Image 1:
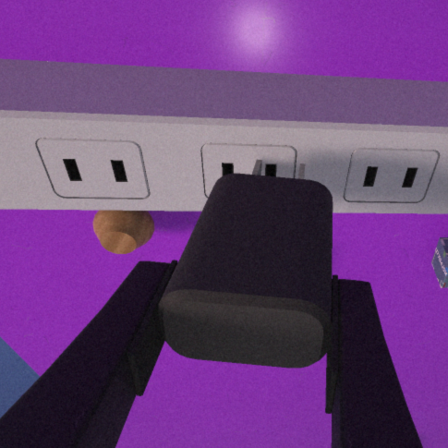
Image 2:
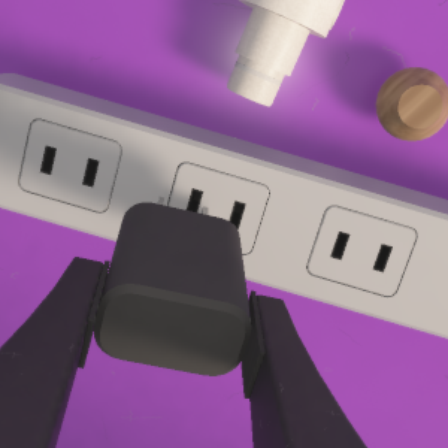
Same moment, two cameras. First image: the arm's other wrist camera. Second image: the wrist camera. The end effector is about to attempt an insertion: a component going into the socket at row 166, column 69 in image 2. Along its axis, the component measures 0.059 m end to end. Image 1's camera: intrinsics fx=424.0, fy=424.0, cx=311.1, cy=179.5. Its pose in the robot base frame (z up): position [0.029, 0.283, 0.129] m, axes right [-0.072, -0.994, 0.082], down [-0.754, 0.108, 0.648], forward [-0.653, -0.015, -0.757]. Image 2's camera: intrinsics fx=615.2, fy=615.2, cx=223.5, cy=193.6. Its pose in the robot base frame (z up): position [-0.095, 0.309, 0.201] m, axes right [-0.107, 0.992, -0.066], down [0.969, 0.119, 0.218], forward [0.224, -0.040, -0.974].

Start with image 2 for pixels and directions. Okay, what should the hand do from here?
Tilt the component's tail end 6 deg left and 10 deg up in the image, pivoting on its tip. Shift the component 32.3 mm left and 12.3 mm up in the image. Then guide it straight in.
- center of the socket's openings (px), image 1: (390,177)
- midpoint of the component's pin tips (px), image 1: (280,170)
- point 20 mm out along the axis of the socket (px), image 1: (406,223)
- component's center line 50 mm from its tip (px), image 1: (251,298)
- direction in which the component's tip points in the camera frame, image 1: [0.05, -0.52, 0.85]
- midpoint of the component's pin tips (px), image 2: (181,211)
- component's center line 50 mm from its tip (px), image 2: (174,310)
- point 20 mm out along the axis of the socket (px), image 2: (45,180)
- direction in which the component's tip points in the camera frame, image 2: [-0.04, -0.39, 0.92]
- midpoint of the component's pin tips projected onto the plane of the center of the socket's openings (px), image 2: (181,209)
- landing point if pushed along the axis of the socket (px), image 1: (280,167)
